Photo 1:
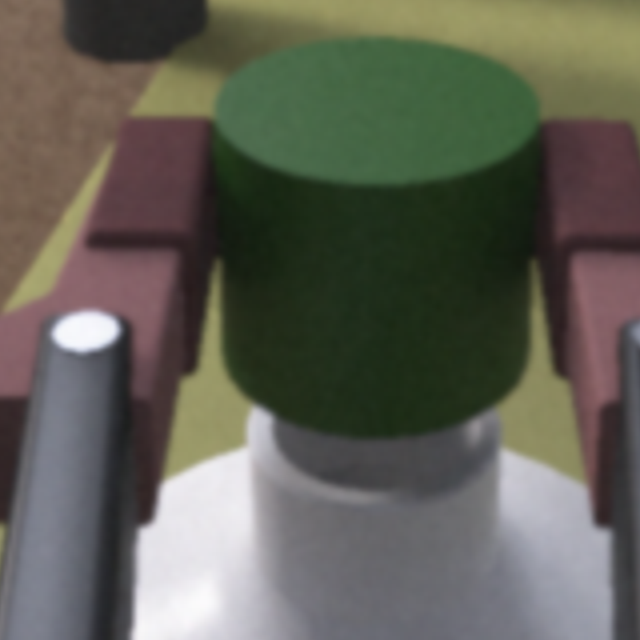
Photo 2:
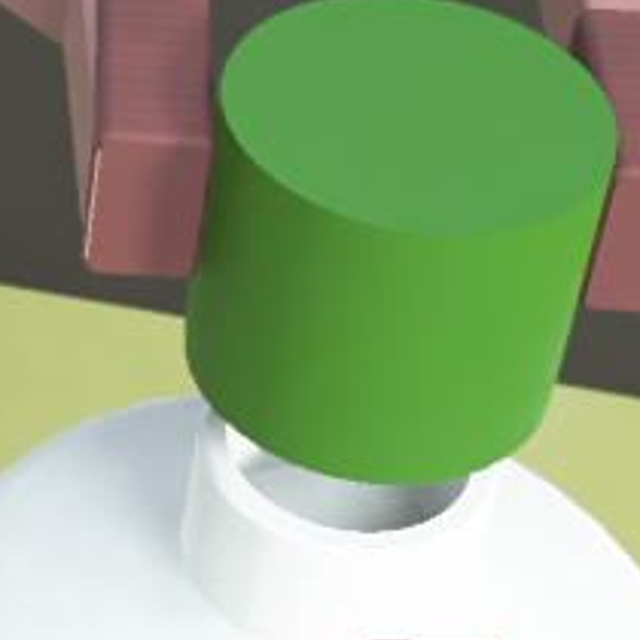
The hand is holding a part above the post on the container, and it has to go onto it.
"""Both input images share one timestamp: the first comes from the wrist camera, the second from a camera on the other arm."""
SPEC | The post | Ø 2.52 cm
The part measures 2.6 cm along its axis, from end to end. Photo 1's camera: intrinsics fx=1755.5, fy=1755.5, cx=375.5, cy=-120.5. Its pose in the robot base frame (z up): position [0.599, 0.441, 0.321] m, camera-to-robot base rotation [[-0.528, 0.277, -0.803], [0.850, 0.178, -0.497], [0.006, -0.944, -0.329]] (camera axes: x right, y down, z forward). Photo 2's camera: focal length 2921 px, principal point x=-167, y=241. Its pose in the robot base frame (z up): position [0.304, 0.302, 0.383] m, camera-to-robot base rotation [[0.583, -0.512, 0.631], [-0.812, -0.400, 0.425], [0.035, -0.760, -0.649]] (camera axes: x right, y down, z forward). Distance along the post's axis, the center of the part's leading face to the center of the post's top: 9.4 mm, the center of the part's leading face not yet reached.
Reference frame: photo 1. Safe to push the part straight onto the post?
Yes. It's lined up and straight, so slide it straight on.
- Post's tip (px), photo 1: x=375, y=423
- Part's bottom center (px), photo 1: x=375, y=344
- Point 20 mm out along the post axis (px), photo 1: x=376, y=246
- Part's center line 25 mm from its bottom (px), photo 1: x=377, y=112
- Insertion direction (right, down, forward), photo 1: [-0.01, 0.94, 0.33]
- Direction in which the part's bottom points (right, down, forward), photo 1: [-0.01, 0.94, 0.33]
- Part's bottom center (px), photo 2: x=365, y=357
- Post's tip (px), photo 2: x=349, y=443
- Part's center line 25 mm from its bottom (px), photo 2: x=416, y=117
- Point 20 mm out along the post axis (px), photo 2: x=386, y=263
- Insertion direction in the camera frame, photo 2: [-0.03, 0.76, 0.65]
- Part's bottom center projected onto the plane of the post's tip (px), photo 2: x=348, y=439
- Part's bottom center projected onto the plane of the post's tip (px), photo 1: x=375, y=426
